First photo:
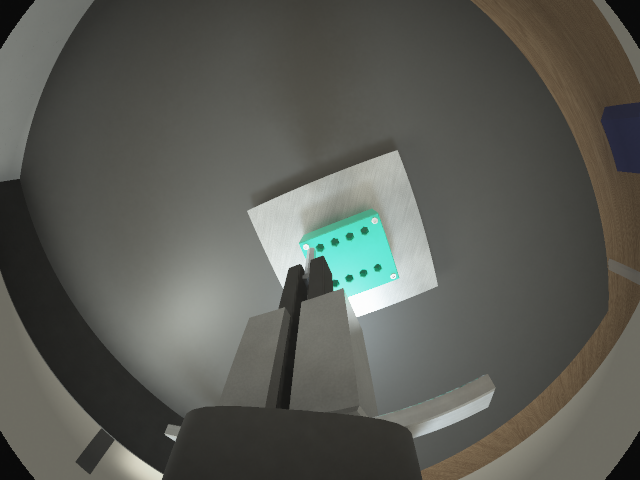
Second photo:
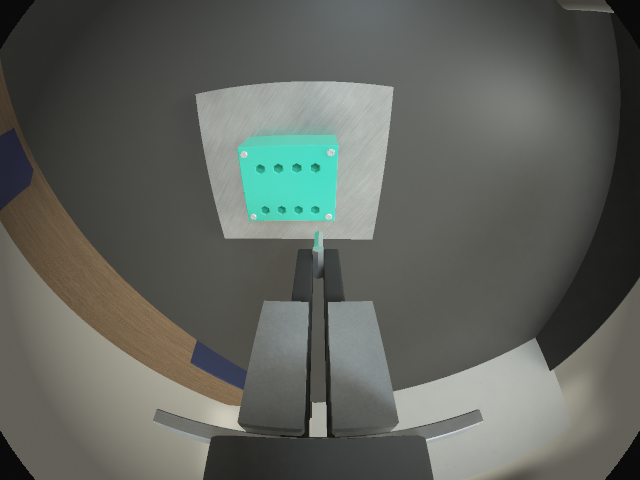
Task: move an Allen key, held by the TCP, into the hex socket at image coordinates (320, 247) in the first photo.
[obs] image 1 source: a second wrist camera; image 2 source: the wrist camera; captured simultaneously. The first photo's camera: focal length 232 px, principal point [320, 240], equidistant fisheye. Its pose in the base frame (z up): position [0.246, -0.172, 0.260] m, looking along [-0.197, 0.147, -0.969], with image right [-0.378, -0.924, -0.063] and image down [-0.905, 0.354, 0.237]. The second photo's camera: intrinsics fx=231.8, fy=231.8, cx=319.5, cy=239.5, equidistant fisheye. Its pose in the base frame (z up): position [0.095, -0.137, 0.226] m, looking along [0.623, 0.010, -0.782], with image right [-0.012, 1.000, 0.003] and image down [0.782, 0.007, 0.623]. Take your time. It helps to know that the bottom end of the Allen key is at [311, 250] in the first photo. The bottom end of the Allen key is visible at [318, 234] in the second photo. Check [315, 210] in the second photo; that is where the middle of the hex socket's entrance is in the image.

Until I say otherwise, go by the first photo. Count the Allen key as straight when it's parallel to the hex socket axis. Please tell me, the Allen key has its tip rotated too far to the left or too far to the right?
Too far to the left.

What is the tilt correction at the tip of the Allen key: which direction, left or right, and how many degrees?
Right, 5°

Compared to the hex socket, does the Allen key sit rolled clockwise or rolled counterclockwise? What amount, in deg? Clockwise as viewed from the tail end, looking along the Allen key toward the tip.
Hard to tell from this view: probably between 11° clockwise and 20° counterclockwise. I'd look again from closer, or from another side.

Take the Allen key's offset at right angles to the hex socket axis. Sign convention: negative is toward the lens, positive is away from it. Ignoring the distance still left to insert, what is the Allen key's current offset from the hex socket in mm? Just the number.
-2.9

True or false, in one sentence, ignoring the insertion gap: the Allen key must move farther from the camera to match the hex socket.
True, it must move farther from the camera.

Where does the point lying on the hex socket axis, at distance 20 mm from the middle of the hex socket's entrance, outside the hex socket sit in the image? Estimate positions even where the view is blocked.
[318, 254]

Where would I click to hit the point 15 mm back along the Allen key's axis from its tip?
[311, 258]

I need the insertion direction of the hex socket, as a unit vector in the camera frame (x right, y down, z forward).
[0.06, -0.24, 0.97]

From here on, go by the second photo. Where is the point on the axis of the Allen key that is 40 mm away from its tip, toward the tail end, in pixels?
[318, 265]

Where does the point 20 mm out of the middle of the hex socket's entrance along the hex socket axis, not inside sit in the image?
[314, 223]

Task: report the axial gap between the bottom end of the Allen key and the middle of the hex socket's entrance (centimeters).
2.55 cm

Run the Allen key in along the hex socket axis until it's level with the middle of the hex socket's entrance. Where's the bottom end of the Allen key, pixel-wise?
[318, 216]

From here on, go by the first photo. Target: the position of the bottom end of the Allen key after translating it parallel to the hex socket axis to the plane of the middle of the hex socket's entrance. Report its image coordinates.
[314, 242]

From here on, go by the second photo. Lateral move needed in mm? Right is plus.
-3.3 mm

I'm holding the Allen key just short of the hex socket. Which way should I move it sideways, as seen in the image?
Left.
